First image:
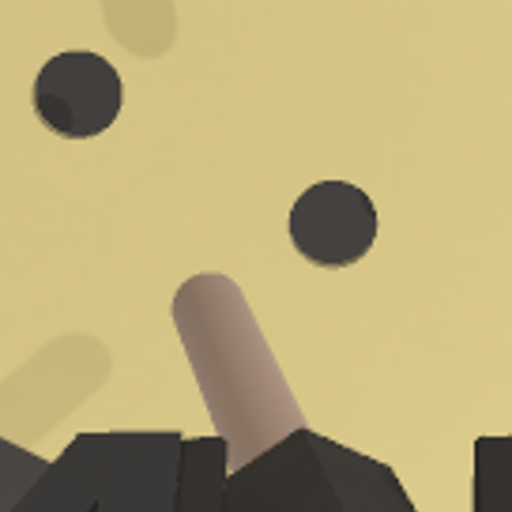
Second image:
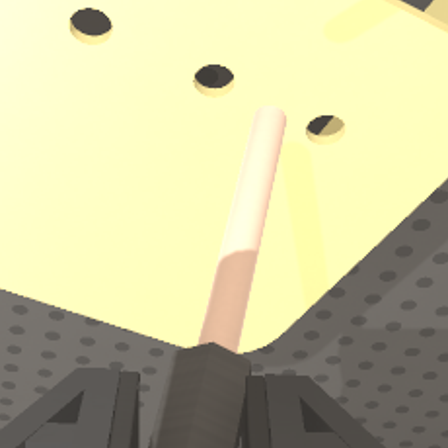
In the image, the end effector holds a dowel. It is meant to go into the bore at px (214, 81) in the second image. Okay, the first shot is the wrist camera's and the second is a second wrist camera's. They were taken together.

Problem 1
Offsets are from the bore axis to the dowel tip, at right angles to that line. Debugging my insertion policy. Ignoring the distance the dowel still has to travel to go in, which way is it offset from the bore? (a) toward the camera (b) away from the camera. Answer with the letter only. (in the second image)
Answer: a

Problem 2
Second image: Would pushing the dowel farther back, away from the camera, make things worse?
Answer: No

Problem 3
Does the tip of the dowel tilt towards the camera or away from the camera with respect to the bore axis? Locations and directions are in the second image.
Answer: away

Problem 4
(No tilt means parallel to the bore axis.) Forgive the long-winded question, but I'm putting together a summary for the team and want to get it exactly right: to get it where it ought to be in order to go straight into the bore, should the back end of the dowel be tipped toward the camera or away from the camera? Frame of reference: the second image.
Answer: Away

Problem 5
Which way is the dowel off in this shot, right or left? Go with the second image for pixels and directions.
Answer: It's off to the right.

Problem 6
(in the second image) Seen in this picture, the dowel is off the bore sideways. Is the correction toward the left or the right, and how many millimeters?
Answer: Toward the left, 7.6 mm

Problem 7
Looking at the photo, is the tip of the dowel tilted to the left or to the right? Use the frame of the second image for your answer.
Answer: To the right.
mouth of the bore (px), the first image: [333, 224]
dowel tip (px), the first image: [207, 306]
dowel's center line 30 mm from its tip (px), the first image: [271, 451]
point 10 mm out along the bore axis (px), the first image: [330, 250]
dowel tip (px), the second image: [270, 117]
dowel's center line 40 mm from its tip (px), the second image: [215, 358]
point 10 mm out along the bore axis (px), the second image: [212, 131]
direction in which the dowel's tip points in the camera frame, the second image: [0.20, -0.78, 0.60]
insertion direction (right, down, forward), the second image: [0.03, -0.83, 0.56]
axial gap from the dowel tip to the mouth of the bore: 10.6 mm
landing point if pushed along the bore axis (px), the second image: [269, 63]
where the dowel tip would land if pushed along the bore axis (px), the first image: [217, 275]
